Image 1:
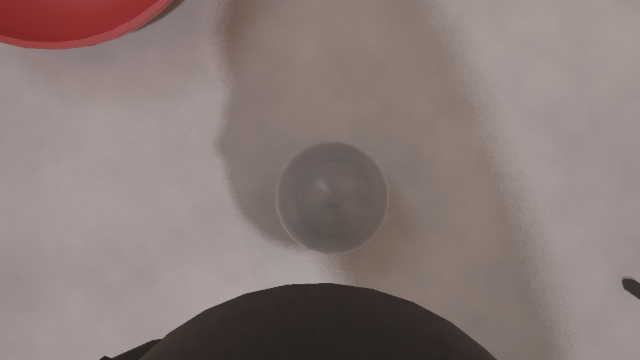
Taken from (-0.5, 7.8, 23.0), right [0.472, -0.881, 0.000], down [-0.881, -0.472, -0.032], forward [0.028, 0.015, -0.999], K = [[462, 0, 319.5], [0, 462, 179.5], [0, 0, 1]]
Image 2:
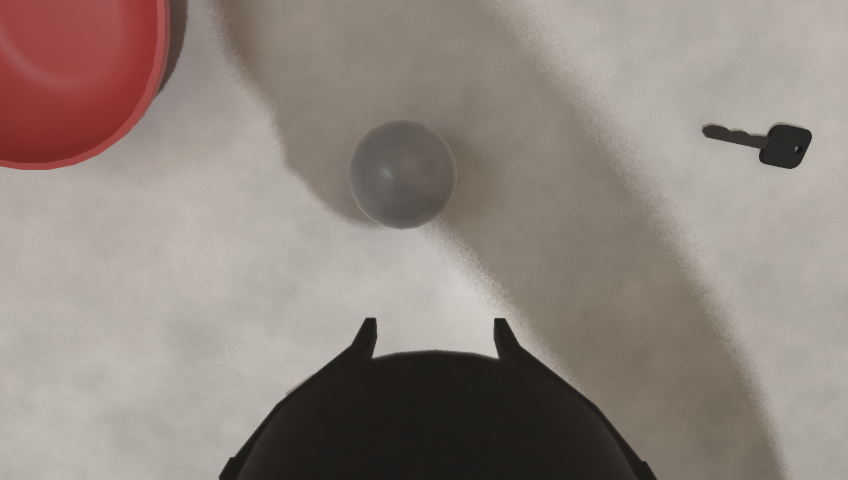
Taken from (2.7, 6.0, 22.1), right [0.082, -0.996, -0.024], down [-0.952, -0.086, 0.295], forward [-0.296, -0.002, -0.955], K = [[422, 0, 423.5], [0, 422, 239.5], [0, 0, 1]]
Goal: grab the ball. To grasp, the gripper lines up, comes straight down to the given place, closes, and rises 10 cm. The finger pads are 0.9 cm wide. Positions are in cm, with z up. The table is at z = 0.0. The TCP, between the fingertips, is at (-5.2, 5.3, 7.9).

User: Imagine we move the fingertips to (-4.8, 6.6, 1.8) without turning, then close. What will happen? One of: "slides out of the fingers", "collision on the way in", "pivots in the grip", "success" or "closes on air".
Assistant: closes on air
